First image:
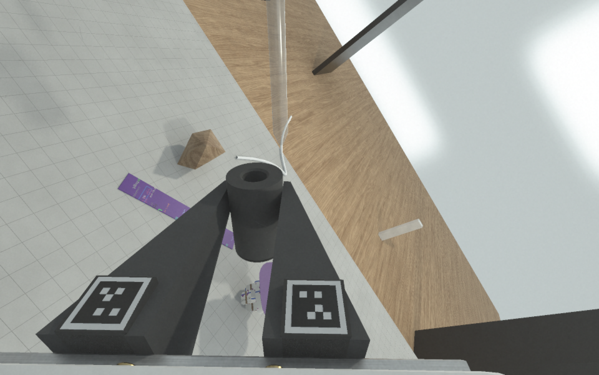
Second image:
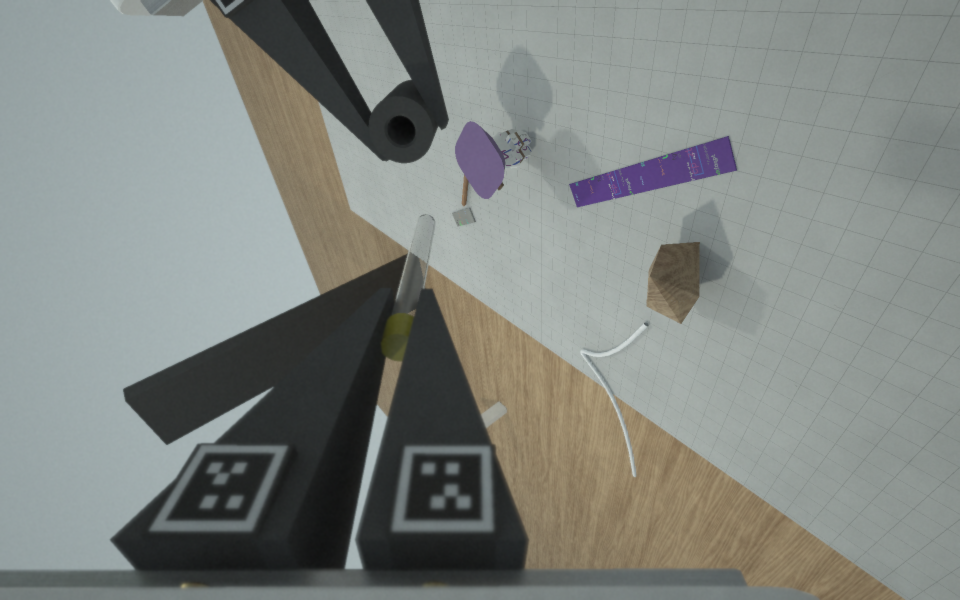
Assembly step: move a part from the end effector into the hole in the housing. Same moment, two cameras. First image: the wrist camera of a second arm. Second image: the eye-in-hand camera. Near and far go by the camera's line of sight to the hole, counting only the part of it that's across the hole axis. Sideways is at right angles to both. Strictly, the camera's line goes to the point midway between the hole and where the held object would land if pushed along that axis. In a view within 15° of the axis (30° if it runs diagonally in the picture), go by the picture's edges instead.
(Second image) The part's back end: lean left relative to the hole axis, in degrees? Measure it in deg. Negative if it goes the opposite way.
-1
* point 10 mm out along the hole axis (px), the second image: (397, 137)
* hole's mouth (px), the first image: (254, 174)
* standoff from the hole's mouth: 0.2 mm
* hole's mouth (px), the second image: (401, 131)
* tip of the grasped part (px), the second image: (427, 216)
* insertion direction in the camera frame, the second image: [0.02, -0.56, 0.83]
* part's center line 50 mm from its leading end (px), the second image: (416, 267)
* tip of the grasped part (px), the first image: (281, 144)
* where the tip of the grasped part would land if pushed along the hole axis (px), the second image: (427, 216)
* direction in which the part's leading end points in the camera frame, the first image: [0.00, 0.86, 0.51]
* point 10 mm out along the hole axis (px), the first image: (253, 156)
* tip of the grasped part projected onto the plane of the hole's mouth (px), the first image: (281, 144)
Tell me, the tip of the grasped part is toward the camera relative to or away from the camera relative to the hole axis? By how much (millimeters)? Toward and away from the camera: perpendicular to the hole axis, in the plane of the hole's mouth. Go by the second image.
away, 31.4 mm
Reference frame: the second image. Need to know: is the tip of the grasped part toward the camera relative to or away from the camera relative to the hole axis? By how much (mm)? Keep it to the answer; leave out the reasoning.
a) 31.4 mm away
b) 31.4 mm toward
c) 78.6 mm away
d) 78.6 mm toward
a
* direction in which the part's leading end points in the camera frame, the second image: [-0.01, -0.56, 0.83]
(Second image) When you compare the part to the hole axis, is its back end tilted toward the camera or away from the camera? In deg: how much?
toward, 1°
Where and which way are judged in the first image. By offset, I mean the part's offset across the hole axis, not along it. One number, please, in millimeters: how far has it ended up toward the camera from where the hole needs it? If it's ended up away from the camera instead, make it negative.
-37.4 mm
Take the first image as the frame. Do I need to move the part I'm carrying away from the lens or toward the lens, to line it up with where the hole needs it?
I need to move it toward the lens.
